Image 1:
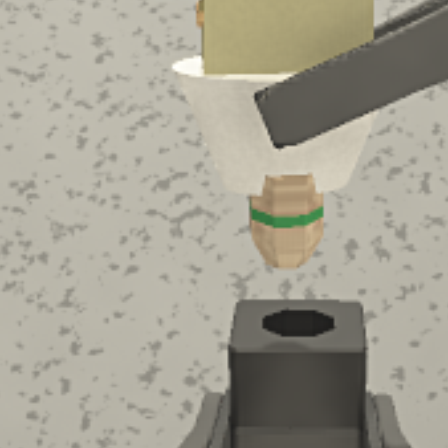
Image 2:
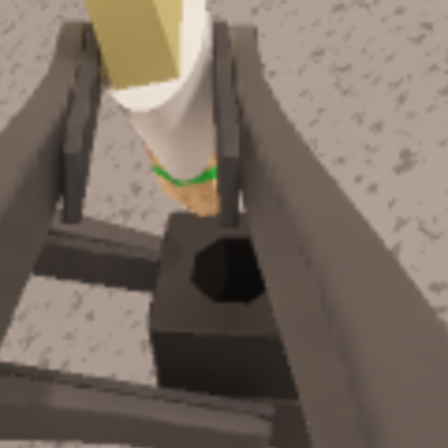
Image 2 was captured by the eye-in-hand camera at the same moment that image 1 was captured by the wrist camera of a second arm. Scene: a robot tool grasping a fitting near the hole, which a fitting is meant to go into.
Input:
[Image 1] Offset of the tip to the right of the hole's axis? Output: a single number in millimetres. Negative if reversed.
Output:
-2
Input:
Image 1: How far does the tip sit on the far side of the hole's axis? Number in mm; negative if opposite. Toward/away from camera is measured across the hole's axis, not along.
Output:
-2
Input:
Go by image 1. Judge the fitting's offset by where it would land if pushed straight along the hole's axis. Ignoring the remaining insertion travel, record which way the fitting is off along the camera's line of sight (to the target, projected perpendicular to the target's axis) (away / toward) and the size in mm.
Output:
Toward, 2 mm
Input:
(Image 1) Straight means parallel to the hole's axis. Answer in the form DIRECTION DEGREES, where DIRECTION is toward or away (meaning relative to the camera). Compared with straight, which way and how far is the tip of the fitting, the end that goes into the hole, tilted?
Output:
away 9
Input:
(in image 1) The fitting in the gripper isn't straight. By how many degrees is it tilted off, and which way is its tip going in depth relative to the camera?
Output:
9°, tip away from the camera
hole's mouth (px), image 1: (298, 322)
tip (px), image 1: (285, 259)
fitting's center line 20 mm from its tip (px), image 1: (286, 118)
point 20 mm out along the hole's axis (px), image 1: (299, 186)
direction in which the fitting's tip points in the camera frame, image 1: [-0.02, 0.81, 0.58]
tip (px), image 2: (210, 197)
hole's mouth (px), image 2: (235, 269)
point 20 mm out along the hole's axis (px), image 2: (222, 150)
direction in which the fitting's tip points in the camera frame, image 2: [0.25, 0.76, 0.61]
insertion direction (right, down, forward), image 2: [0.09, 0.77, 0.64]
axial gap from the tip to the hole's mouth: 10 mm
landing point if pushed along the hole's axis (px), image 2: (218, 257)
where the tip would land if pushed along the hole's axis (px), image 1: (285, 329)
